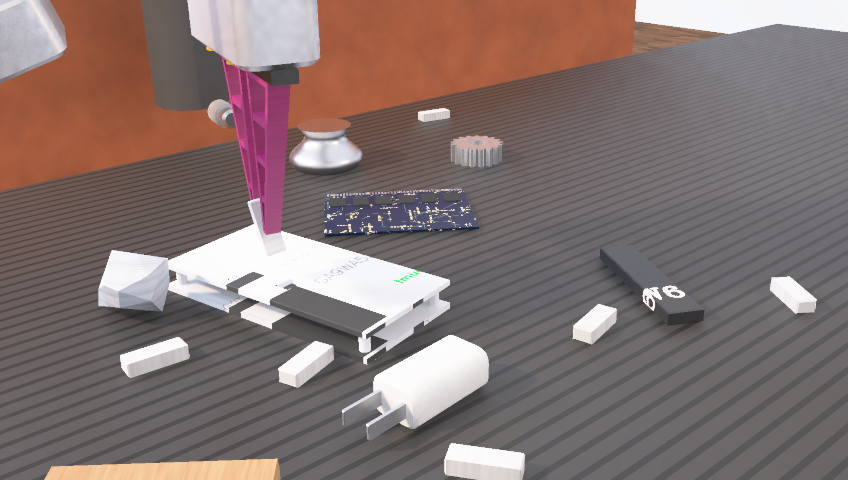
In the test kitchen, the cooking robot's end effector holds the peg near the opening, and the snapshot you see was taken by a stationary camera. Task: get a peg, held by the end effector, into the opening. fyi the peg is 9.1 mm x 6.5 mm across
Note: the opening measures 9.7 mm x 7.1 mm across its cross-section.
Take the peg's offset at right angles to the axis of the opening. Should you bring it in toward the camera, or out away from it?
In toward the camera

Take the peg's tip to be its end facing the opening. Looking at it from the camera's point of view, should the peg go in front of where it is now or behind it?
front

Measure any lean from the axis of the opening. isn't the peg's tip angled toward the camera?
yes

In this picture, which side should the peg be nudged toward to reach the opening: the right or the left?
It should be nudged toward the right.

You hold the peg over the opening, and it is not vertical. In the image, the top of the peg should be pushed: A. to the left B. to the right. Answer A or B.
B

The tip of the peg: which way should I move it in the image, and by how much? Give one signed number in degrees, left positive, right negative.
13°

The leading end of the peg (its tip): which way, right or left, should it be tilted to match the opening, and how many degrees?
Left, 13°
